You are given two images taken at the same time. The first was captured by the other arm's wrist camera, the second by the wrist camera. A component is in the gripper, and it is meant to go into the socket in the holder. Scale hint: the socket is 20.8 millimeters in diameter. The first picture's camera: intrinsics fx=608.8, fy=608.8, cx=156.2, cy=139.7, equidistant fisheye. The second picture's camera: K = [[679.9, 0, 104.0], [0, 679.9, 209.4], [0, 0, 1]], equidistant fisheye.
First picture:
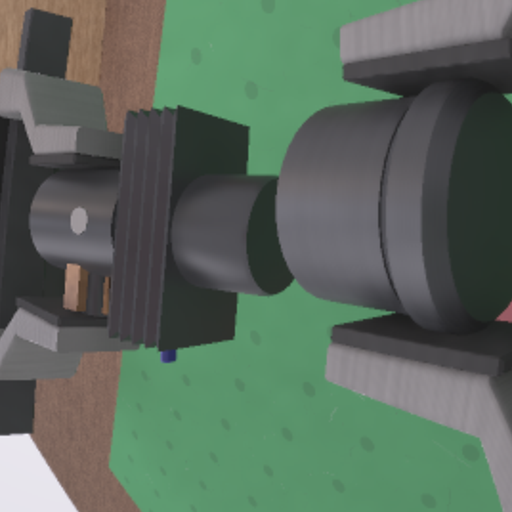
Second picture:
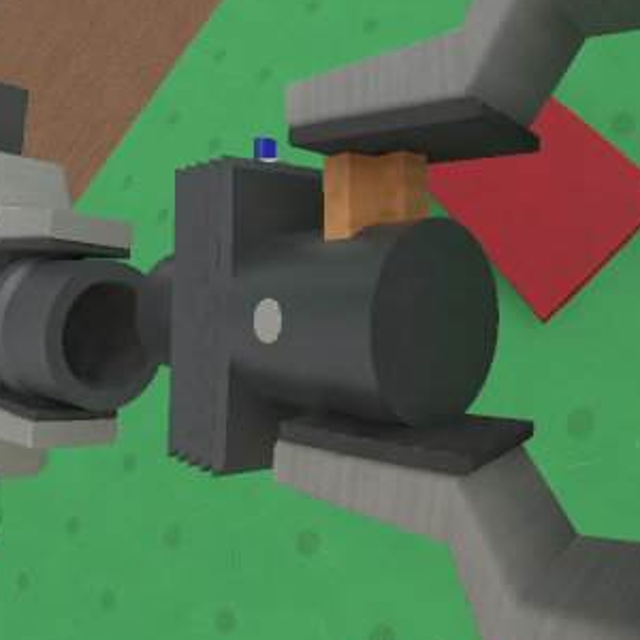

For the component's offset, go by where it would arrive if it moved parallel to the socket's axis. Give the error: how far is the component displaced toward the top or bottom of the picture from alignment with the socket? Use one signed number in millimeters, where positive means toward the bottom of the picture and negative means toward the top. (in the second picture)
-6.0 mm
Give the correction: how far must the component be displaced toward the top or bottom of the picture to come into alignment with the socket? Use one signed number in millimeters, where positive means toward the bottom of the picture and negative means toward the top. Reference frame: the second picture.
+6.0 mm
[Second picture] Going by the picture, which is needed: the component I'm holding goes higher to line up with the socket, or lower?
lower
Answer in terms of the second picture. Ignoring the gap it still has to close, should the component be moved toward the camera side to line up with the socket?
Yes
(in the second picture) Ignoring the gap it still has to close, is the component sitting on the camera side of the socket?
No
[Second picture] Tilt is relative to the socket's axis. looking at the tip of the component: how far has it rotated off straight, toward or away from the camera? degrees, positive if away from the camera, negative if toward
+13°
